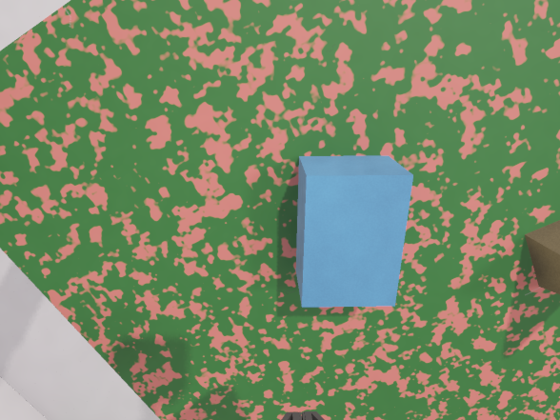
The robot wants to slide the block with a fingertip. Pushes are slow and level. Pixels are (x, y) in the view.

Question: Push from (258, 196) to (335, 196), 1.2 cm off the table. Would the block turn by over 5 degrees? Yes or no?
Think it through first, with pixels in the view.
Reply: In the view, it goes mostly right.
The center of mass is at (346, 229). Projected to the push's height, it's at (343, 224).
The push's line passes above the center of mass.
Pushing right, above the center of mass, turns it clockwise.
Answer: Yes
